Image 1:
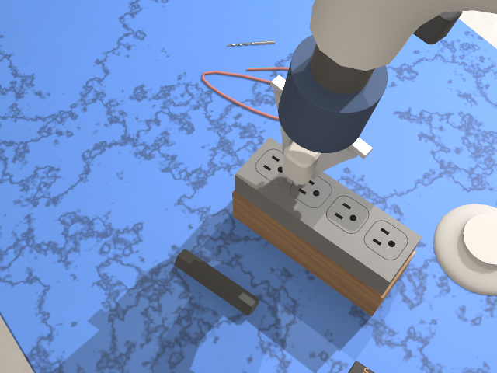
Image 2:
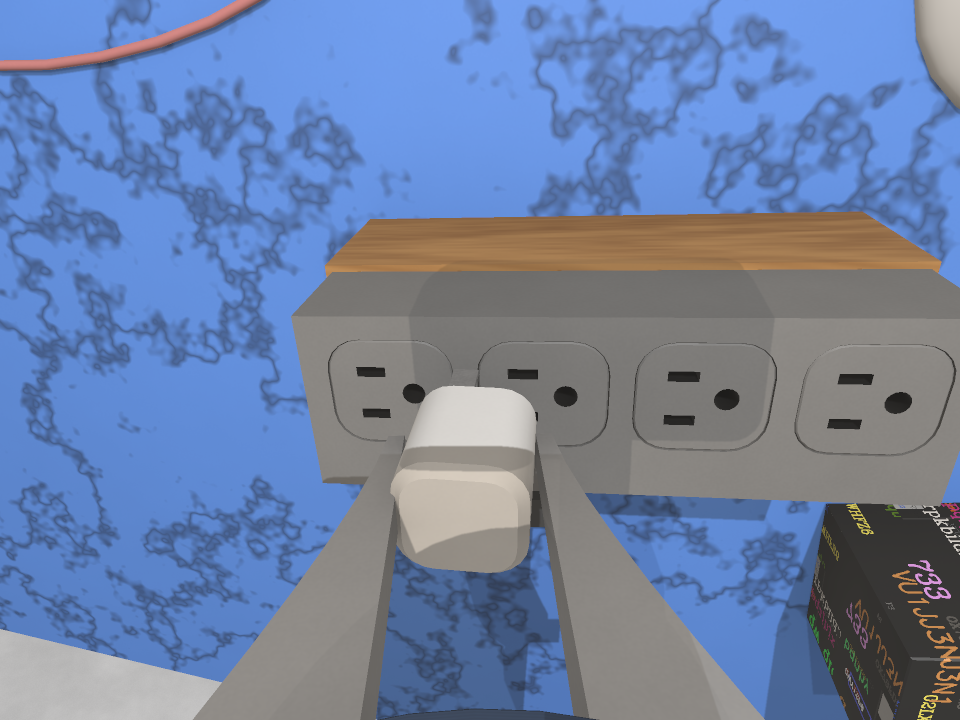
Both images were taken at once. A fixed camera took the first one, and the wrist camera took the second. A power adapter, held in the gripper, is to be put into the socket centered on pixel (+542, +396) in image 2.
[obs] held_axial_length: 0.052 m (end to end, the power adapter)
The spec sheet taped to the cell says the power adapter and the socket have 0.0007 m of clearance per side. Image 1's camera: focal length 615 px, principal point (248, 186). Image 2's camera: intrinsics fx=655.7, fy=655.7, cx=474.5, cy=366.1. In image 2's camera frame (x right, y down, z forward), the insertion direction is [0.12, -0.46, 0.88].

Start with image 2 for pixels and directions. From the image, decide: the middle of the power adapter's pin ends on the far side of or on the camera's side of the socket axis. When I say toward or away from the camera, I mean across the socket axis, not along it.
far side
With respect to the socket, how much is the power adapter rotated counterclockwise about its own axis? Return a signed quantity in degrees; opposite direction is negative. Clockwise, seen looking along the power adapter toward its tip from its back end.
-2
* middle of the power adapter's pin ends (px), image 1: (298, 180)
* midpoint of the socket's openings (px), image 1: (310, 189)
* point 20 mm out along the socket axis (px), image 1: (313, 178)
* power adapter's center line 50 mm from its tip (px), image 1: (302, 151)
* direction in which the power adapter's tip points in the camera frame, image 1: [0.00, 0.48, 0.88]
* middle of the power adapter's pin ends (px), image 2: (486, 393)
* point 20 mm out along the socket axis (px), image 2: (540, 439)
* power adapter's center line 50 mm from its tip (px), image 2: (459, 521)
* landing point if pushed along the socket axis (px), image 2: (486, 393)
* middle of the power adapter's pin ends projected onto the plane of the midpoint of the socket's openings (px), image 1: (298, 180)
